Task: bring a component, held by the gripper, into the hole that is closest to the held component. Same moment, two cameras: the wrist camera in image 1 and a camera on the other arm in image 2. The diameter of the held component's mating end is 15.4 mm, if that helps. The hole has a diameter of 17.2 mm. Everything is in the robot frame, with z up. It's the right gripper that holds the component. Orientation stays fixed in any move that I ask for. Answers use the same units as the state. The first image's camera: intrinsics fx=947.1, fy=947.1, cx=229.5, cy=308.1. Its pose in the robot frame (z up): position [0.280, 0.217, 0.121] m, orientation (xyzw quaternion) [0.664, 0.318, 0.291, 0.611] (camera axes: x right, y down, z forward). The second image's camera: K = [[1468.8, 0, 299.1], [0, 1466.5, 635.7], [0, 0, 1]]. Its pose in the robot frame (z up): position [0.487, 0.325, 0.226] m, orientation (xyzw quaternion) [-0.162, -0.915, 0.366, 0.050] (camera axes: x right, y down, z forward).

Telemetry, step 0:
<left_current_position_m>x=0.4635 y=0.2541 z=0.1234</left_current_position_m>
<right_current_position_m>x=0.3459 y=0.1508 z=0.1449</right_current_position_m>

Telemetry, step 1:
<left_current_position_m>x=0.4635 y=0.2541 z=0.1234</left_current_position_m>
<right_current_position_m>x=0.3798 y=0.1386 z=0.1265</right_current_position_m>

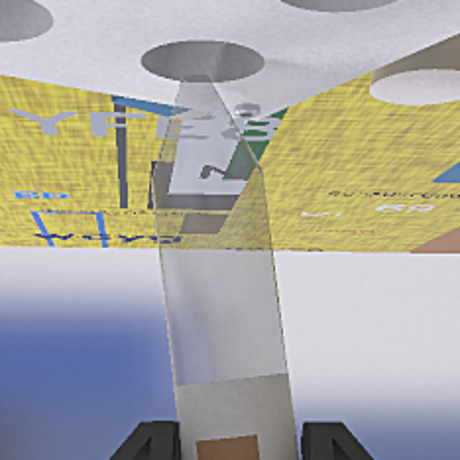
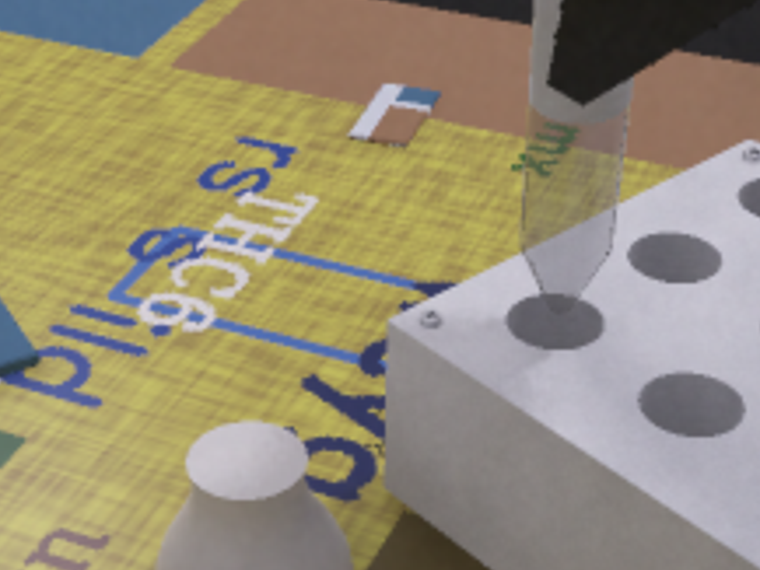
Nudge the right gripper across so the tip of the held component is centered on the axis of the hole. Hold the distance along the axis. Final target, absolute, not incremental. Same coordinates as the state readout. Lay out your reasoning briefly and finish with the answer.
Now at x=0.3798 y=0.1386 z=0.1265
Move by x=0.0009 y=0.0006 z=0.0000
x: 0.3798 + 0.0009 = 0.3807
y: 0.1386 + 0.0006 = 0.1392
z: 0.1265 + 0.0000 = 0.1265
Final answer: x=0.3807 y=0.1392 z=0.1265
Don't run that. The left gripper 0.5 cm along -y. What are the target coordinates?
x=0.4635 y=0.2491 z=0.1234
